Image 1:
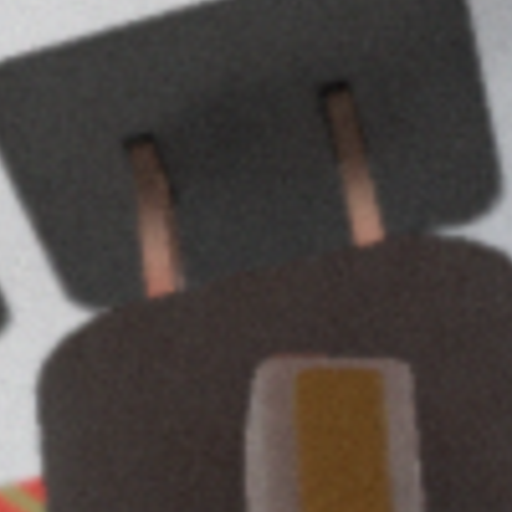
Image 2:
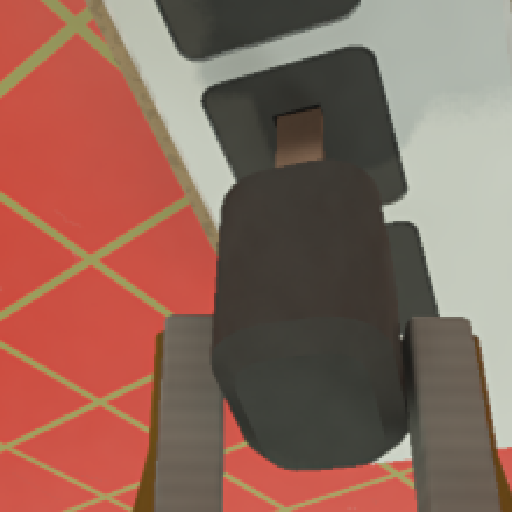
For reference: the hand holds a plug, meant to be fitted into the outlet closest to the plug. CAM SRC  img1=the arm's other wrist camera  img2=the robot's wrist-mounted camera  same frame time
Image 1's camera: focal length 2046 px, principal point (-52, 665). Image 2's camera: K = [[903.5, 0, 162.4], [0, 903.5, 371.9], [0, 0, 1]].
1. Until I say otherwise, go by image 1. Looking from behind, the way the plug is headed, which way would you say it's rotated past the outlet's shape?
Clockwise.

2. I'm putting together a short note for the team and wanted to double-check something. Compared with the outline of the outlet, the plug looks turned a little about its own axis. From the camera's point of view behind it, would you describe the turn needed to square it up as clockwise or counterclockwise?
Counterclockwise

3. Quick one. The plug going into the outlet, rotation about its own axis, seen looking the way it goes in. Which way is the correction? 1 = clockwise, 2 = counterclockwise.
2

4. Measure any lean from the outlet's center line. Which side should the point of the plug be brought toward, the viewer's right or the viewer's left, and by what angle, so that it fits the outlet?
The viewer's right, 3°

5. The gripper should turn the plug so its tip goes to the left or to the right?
So the tip goes to the right.

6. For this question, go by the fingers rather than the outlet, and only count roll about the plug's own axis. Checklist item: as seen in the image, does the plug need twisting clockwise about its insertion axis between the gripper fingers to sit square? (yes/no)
Yes

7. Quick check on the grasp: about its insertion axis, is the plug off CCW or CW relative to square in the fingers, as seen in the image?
CCW

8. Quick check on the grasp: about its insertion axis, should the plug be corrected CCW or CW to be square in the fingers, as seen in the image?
CW
